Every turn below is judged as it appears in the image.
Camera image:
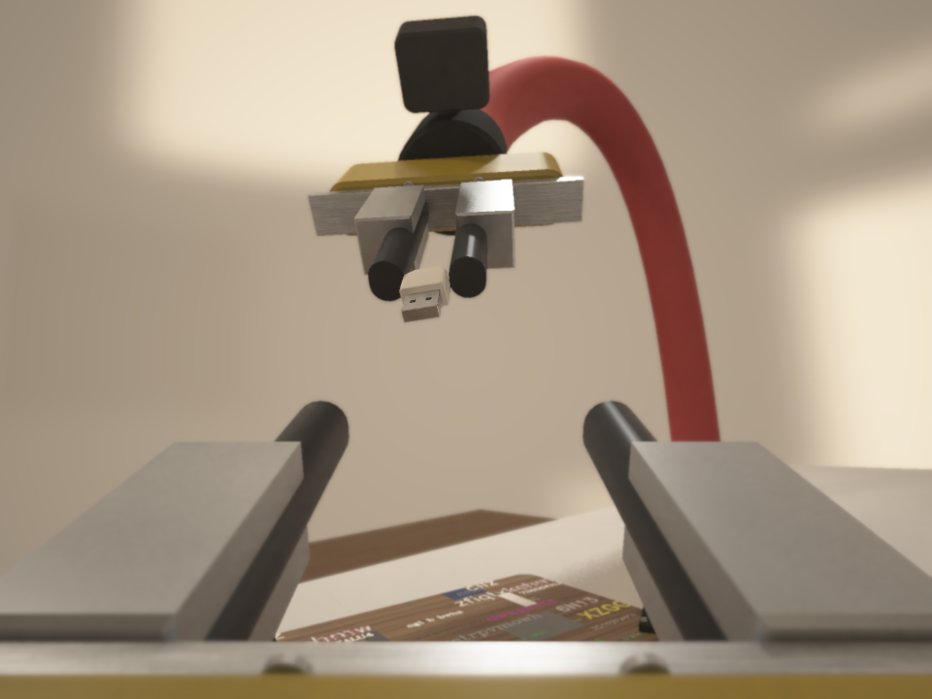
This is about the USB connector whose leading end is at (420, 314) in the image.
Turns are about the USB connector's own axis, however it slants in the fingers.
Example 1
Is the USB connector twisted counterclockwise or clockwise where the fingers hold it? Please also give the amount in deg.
7 degrees counterclockwise
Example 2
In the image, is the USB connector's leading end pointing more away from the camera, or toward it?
Toward
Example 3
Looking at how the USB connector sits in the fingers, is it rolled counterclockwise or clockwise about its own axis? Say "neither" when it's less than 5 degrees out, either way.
Counterclockwise
